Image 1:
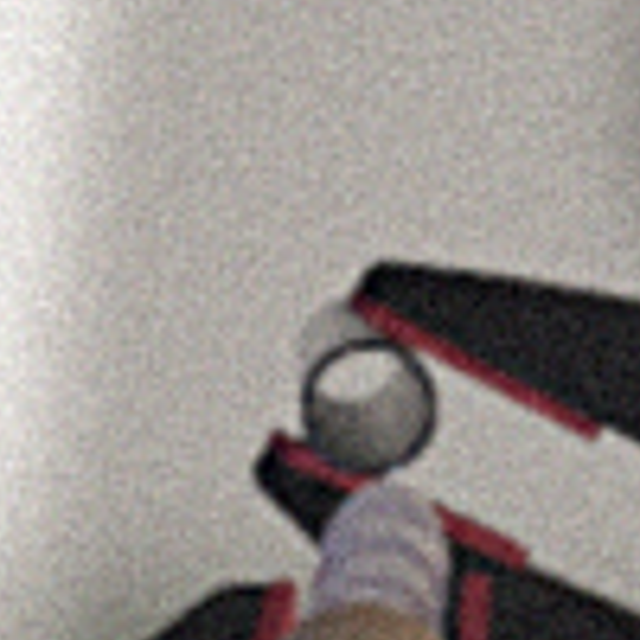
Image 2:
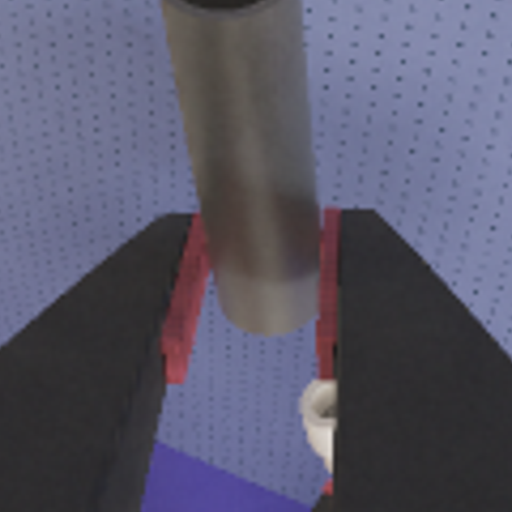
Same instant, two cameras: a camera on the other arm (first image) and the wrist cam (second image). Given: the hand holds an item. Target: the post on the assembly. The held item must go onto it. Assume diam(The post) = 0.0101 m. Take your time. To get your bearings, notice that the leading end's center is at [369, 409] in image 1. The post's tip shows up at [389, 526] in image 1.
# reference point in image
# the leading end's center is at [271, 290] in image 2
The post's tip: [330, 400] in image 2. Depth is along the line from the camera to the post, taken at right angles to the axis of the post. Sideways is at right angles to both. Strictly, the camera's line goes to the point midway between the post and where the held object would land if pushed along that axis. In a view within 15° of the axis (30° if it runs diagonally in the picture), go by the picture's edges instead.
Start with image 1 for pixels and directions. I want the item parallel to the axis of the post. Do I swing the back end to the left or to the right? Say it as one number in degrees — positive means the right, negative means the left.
+4

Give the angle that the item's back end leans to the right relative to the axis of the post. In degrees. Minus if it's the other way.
-4

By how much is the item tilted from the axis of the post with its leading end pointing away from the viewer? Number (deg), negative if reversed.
-12

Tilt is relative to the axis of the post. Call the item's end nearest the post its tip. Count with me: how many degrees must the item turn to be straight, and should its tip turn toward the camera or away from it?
12 degrees, away from the camera.

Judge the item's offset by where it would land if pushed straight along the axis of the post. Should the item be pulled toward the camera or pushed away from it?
pushed

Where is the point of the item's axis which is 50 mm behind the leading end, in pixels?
[350, 355]

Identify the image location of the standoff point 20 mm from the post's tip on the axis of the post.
[402, 446]

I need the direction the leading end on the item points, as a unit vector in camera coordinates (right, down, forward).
[0.12, 0.03, -0.99]

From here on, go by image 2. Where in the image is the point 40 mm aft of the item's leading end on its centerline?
[239, 59]

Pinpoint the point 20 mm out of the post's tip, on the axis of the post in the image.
[284, 322]

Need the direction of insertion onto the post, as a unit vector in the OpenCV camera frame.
[0.25, 0.69, 0.68]

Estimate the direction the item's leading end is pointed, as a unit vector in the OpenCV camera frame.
[0.03, 0.72, 0.70]

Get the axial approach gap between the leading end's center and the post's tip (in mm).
20.4 mm

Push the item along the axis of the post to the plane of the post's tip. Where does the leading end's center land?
[319, 373]

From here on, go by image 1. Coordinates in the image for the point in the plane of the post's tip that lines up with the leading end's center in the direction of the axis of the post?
[352, 486]
